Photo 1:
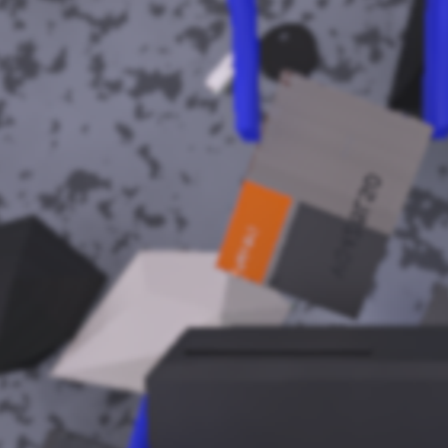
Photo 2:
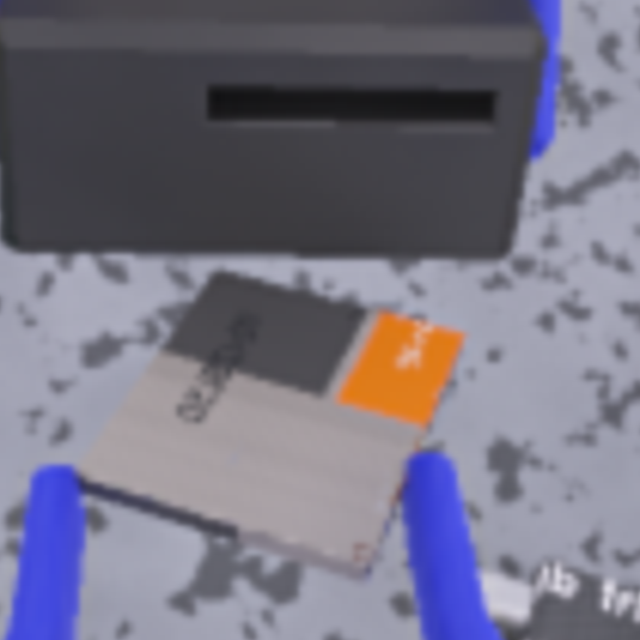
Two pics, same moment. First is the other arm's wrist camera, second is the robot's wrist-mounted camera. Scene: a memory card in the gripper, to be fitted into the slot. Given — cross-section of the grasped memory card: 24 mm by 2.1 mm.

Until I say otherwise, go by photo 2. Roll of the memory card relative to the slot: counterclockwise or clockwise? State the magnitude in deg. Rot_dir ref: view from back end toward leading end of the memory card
2 deg clockwise
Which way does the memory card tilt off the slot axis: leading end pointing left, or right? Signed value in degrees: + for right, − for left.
21
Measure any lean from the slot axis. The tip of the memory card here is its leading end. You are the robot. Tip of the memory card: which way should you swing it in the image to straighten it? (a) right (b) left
b
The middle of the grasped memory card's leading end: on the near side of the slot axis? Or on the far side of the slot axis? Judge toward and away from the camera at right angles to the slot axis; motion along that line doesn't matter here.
far side
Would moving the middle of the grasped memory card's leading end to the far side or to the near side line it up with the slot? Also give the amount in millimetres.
18 mm to the near side
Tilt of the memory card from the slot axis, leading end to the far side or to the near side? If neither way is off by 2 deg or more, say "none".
far side
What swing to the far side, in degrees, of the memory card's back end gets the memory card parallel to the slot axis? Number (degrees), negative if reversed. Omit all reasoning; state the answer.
5
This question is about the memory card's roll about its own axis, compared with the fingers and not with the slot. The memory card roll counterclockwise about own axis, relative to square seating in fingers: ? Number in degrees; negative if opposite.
-6
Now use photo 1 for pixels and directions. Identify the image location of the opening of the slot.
(277, 351)
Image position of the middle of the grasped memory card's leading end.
(286, 293)
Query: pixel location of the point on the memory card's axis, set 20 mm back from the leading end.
(330, 174)
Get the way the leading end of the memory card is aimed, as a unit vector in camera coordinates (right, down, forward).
[-0.35, 0.91, 0.21]
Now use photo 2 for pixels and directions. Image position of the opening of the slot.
(350, 107)
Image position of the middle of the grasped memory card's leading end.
(337, 307)
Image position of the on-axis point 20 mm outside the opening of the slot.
(372, 229)
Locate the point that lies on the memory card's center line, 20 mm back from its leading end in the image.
(267, 434)
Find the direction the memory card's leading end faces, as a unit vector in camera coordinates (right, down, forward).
[0.38, -0.52, 0.77]
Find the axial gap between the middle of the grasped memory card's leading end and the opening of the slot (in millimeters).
4
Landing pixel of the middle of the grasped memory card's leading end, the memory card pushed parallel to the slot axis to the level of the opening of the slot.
(333, 280)
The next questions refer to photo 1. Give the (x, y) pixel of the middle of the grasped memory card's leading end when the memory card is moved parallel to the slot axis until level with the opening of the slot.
(286, 320)
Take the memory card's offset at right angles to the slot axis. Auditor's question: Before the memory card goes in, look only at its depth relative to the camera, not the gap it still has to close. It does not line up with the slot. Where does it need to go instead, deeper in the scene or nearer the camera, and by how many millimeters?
Nearer the camera, 19 mm
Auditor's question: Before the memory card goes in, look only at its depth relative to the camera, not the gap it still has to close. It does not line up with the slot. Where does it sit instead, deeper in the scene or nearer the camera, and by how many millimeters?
Deeper in the scene, 19 mm
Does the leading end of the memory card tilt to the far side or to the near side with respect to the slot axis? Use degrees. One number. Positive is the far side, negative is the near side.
3
